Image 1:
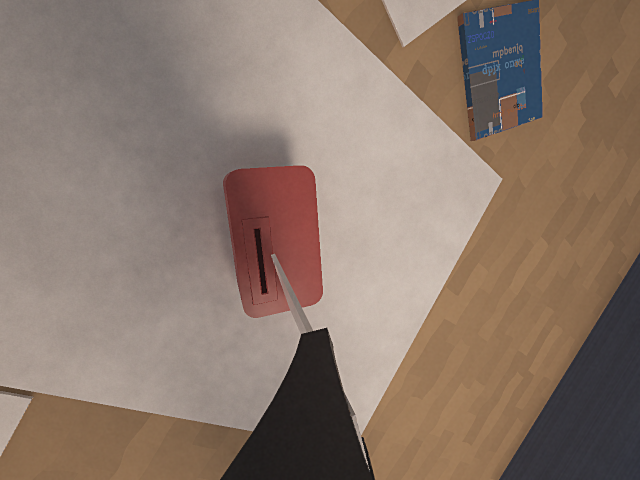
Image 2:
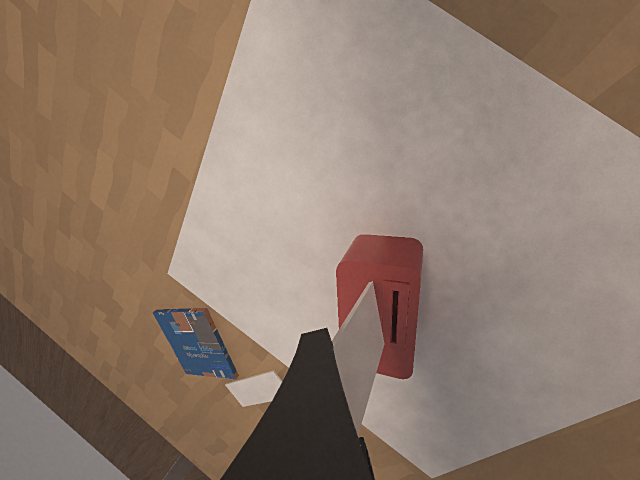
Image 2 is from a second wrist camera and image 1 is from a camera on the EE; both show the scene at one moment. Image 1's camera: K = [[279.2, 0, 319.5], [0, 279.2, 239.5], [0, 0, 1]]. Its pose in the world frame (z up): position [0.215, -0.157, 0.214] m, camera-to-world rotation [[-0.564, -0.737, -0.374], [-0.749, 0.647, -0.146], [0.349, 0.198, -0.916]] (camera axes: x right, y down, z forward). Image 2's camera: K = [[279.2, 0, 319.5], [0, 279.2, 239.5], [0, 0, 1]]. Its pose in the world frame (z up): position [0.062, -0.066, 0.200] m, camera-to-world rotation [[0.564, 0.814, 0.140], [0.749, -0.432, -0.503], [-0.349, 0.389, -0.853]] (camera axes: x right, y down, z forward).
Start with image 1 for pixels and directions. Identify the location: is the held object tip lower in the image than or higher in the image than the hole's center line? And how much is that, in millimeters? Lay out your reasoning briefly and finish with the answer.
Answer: Leading end at [282, 282], hole at [261, 262]
Gap along the axis ≈ 12.0 mm
Pushed straight in, it lands at [278, 275]
Its miss has a component of 15.6 px toward the bottom of the picture
Scale that way ≈ 1.5 px/mm
Offset = 15.6 / 1.5 = 10.4 mm
=> 10.4 mm lower
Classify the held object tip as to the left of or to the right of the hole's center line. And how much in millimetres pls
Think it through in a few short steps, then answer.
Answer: Leading end at [282, 282], hole at [261, 262]
Gap along the axis ≈ 12.0 mm
Pushed straight in, it lands at [278, 275]
Its miss has a component of 16.6 px right
Scale that way ≈ 1.57 px/mm
Offset = 16.6 / 1.57 = 10.6 mm
=> 10.6 mm right
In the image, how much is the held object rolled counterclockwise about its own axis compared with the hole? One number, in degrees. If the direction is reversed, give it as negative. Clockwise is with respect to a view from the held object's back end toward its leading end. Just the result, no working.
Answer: 13
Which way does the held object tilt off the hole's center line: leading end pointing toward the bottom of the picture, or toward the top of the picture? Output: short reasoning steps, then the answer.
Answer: Leading end at [282, 282]
30 mm back along its center line: [296, 313]
If it were straight, that would be at [295, 301]
The difference has a component of 11.9 px toward the bottom of the picture
At about 1.8 px/mm, that's 11.9 / 1.8 = 6.6 mm
Its back end leans asin(6.6 / 30) = 13° that way, so its leading end points toward the top of the picture
=> Up
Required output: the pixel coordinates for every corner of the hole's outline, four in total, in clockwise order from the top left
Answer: [254, 229], [259, 228], [267, 292], [262, 293]
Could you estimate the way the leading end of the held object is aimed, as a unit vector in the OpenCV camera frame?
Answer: [-0.36, -0.41, 0.84]
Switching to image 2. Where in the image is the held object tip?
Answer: [376, 313]
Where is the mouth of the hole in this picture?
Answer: [394, 318]
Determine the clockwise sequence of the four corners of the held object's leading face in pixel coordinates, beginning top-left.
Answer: [369, 281], [372, 281], [384, 343], [380, 343]
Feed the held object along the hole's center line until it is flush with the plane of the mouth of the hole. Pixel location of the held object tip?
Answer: [380, 302]
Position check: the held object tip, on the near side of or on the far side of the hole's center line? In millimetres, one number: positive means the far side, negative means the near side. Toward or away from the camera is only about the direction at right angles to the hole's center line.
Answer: -9.5
